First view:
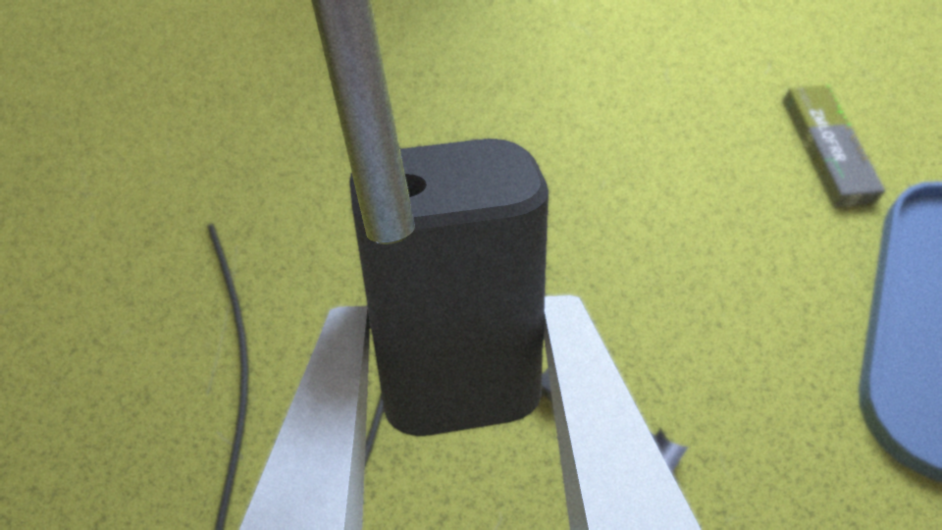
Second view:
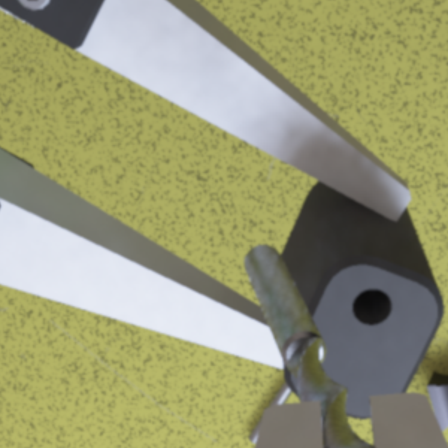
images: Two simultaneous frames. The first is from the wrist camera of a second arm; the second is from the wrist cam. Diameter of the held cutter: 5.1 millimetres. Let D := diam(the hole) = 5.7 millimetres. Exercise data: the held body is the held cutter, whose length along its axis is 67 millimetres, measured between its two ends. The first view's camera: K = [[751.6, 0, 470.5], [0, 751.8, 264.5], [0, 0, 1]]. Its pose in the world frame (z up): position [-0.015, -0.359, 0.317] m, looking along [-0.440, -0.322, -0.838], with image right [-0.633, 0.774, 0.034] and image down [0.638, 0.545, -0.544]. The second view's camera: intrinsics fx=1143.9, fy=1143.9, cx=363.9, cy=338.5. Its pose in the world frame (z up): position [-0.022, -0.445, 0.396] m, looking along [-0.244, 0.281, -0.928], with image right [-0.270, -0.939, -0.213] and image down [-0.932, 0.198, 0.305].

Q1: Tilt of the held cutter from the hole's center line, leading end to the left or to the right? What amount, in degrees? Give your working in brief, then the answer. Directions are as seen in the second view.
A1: Leading end at (262,261)
30 mm back along its center line: (304,354)
If it were straight, that would be at (266,362)
The difference has a component of 39.4 px to the right
At about 9.11 px/mm, that's 39.4 / 9.11 = 4.3 mm
Its rear end leans asin(4.3 / 30) = 8° that way, so its leading end points to the left
=> 8 degrees left

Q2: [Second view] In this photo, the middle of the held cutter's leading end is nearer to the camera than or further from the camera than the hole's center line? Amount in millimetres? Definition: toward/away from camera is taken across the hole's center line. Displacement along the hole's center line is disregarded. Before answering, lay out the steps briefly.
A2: The second view: leading end at (262,261), hole at (372,307)
The first view: leading end at (391,234), hole at (404,185)
Let g be the gap along the axis, d the offset away from the second view's camera, and s the offset to the right in the second view
s ≈ -14.0 mm
In the second view it looks -9.5 mm out along the axis: 0.42 g + 0.9 d + 0.09 s = -9.5
In the first view it looks -4.8 mm out along the axis: 0.85 g + 0.29 d + 0.44 s = -4.8
Solving: g = 5.6 mm, d = -11.8 mm
=> 11.8 mm nearer

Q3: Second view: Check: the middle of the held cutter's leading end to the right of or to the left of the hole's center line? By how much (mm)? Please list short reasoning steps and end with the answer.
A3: Leading end at (262,261), hole at (372,307)
Gap along the axis ≈ 5.6 mm
Pushed straight in, it lands at (261,246)
Its miss has a component of 100.1 px to the left
Scale that way ≈ 7.14 px/mm
Offset = 100.1 / 7.14 = 14.0 mm
=> 14.0 mm left

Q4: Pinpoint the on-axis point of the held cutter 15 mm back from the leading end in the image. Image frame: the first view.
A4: (361,94)

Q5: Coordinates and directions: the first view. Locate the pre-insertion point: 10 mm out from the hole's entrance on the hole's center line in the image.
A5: (396,113)

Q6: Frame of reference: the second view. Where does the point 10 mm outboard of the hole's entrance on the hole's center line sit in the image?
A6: (379,337)

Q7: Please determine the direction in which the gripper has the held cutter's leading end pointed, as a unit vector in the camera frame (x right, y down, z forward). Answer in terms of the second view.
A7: [-0.23, -0.40, 0.89]

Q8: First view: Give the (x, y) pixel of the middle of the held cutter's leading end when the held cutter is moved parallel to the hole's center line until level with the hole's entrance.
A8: (396,276)

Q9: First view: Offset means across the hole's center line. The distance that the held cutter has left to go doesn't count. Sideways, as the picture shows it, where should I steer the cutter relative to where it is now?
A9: Further right
